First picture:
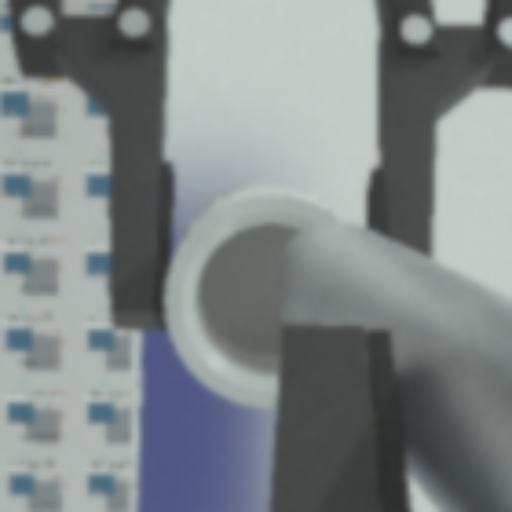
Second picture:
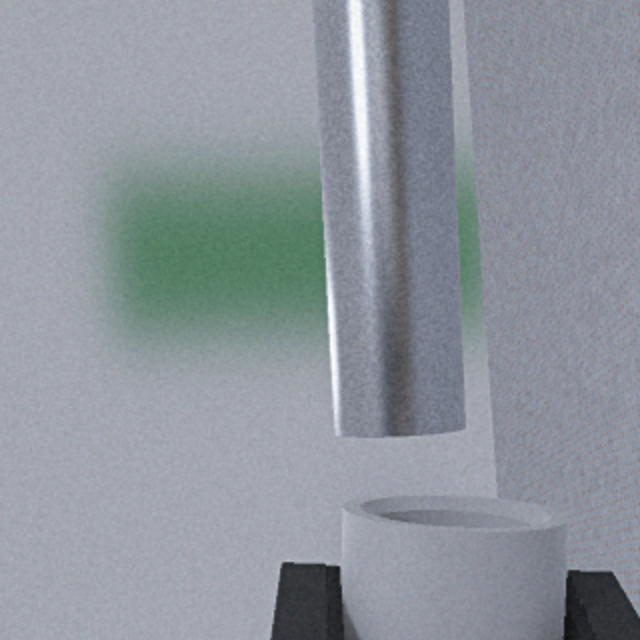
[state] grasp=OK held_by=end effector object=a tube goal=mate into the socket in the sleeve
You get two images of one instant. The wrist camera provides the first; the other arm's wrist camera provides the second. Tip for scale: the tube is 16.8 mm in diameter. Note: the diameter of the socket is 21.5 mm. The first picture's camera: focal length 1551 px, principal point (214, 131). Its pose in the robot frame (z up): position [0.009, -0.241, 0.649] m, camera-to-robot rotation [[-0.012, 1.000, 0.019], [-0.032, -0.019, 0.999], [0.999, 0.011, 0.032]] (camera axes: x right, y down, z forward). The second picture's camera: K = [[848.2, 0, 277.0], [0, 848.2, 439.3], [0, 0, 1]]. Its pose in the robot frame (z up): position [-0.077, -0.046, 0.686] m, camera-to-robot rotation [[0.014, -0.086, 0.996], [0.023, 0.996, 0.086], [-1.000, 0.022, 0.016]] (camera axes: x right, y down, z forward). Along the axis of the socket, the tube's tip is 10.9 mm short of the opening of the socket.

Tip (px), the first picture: (336, 284)
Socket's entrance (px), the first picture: (272, 301)
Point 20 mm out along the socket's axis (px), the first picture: (276, 322)
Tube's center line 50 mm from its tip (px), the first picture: (409, 342)
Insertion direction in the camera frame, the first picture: [0.01, -0.02, 1.00]
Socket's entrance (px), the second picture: (453, 510)
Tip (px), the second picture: (399, 430)
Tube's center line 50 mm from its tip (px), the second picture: (381, 31)
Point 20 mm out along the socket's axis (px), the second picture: (459, 361)
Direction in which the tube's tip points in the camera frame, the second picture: [0.06, 0.99, 0.09]
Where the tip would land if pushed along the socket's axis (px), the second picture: (396, 513)
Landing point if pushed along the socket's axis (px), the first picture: (331, 275)

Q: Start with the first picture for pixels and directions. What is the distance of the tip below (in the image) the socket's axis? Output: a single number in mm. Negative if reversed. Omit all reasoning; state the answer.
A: -4

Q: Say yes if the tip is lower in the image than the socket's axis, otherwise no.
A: No

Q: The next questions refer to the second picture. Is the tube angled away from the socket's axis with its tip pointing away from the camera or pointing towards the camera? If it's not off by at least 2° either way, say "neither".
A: neither
